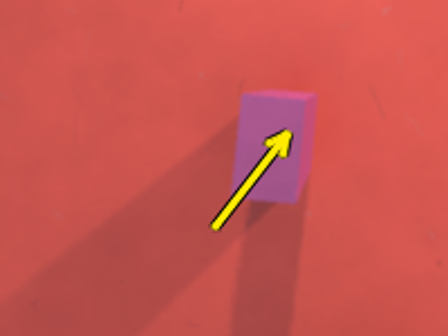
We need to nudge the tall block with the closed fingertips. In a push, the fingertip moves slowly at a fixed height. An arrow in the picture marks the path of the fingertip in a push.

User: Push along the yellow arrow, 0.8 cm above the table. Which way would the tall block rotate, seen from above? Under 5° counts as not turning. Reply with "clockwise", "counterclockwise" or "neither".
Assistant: neither
